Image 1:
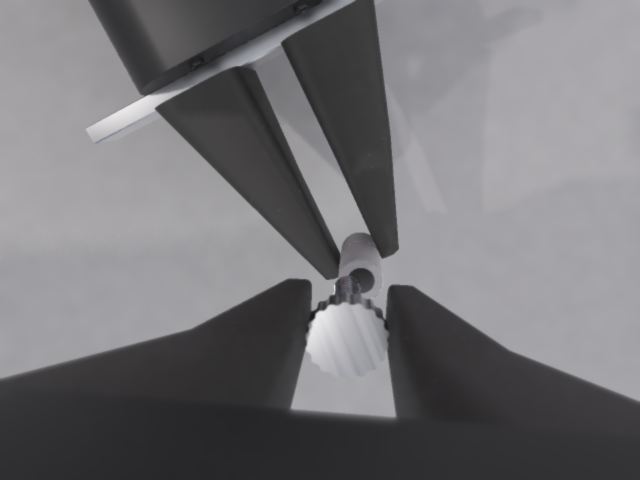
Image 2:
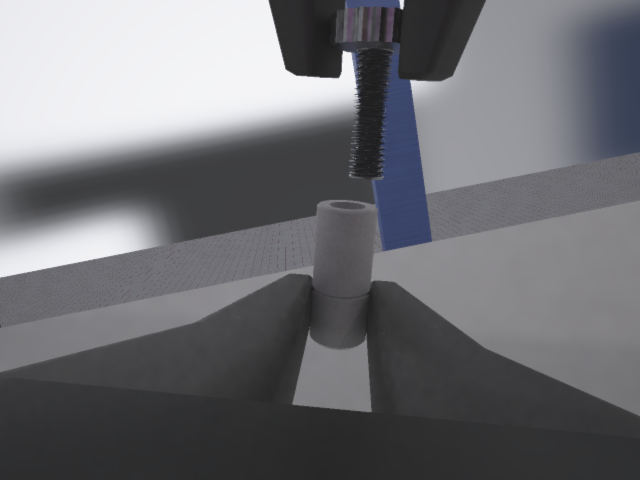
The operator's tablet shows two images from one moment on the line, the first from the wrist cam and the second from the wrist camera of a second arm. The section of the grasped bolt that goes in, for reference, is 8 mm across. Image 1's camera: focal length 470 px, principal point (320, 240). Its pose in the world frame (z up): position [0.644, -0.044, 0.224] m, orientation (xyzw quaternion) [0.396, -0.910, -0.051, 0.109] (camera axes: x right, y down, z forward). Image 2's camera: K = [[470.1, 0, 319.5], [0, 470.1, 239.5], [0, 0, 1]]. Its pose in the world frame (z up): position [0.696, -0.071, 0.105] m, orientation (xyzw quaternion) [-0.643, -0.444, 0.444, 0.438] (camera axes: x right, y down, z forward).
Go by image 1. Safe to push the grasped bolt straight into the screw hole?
No. Shift the grasped bolt 4.2 mm right. Then slide it straight in.

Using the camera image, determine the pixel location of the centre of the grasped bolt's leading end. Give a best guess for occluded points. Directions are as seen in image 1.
(347, 287)

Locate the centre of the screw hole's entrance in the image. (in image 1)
(361, 280)

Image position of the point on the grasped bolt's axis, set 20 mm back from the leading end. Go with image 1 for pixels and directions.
(347, 316)

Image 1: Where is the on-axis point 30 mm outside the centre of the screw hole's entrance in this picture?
(362, 322)

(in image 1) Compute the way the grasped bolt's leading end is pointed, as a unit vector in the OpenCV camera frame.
[0.05, -0.27, 0.96]

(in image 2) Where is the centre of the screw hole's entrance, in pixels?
(347, 205)

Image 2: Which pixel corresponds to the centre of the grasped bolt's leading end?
(366, 177)

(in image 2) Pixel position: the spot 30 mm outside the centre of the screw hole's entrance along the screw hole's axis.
(358, 68)

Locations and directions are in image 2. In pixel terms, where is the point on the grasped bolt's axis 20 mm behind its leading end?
(373, 83)

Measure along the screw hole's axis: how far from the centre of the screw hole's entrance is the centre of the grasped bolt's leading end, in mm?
6.9 mm

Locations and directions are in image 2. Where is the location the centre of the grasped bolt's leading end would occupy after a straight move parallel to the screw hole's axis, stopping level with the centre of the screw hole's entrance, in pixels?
(363, 208)

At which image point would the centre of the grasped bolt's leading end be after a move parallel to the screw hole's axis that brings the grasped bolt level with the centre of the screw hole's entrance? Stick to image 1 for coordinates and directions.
(347, 279)

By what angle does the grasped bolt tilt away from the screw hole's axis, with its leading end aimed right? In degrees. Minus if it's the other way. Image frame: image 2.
+0.8
